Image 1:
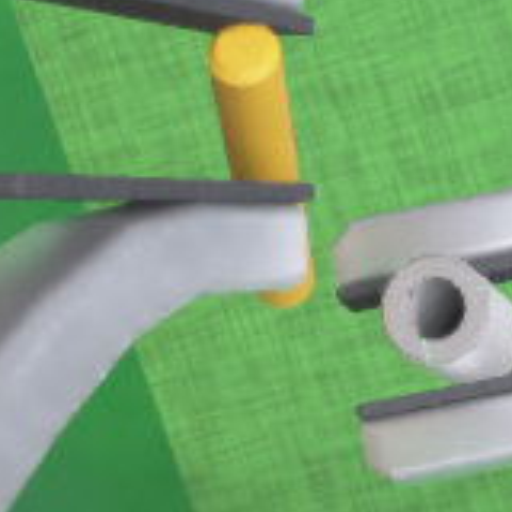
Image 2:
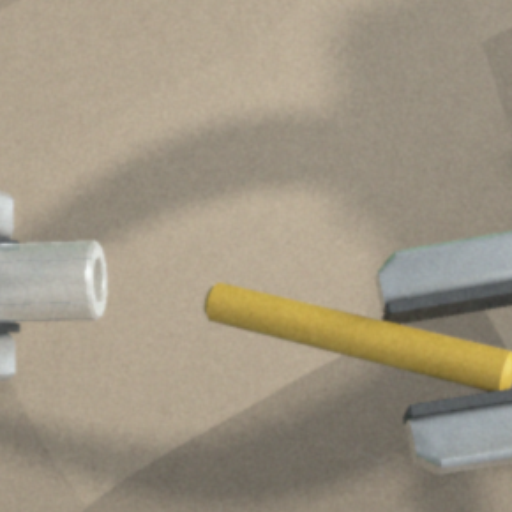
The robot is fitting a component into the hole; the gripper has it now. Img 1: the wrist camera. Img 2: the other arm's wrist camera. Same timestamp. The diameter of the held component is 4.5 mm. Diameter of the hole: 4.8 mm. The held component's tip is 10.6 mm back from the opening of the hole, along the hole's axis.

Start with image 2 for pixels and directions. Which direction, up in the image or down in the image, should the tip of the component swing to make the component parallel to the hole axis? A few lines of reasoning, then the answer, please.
Tip at [210, 300]
30 mm back along its center line: [484, 367]
If it were straight, that would be at [496, 294]
The difference has a component of 70.7 px down in the image
At about 9.74 px/mm, that's 70.7 / 9.74 = 7.3 mm
Its rear end leans asin(7.3 / 30) = 14° that way, so its tip points up in the image
Answer: down
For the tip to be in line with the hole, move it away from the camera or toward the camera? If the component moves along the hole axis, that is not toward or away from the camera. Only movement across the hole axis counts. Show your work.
Image 2: tip at [210, 300], hole at [98, 280]
Image 1: tip at [283, 283], hole at [433, 308]
Let g be the gap along the axis, d the offset away from image 2's camera, and s the offset downward in image 2
s ≈ 2.5 mm
In image 2 it looks 12.3 mm out along the axis: 0.97 g + 0.22 d = 12.3
In image 1 it looks 5.0 mm across the axis (down is positive): 0.77 d - 0.64 s = 5.0
Solving: g = 10.7 mm, d = 8.6 mm
Answer: toward
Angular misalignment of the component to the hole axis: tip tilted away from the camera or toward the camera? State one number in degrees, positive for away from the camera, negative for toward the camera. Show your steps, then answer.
If it were straight, the component would be seen about 82° from end-on
It's seen about 69° from end-on
Its rear end leans 82 - 69 = 13° toward the camera, so its tip points away from the camera
Answer: +13
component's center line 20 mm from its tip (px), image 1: [259, 149]
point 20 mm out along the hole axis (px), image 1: [376, 265]
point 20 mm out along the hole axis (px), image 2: [288, 275]
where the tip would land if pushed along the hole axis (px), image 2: [116, 302]
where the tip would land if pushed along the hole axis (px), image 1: [318, 304]
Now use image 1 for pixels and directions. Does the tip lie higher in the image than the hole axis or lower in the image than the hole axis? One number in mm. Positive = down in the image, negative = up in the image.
-0.6
